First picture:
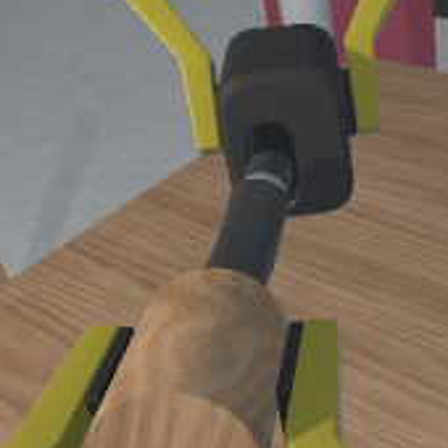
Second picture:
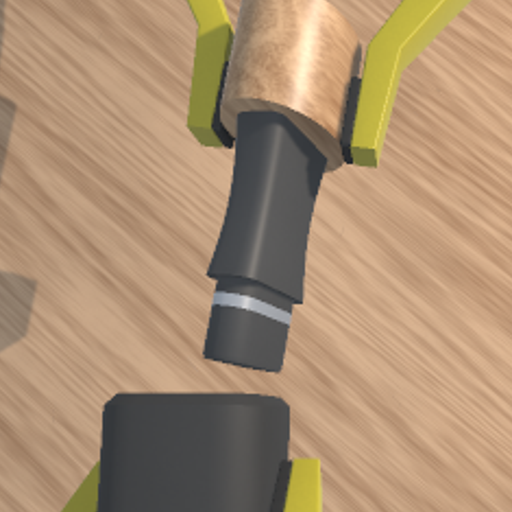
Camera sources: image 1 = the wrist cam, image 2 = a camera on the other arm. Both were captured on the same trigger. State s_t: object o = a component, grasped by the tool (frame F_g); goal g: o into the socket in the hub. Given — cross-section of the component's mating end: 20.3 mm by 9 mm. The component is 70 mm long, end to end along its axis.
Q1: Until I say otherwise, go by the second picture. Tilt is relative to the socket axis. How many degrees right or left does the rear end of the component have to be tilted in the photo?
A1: 8° left.
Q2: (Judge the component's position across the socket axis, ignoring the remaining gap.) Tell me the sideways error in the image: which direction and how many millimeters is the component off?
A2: Right, 2.3 mm
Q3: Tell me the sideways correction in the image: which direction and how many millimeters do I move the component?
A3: Left, 2.3 mm
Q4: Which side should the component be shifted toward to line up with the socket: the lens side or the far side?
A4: the lens side
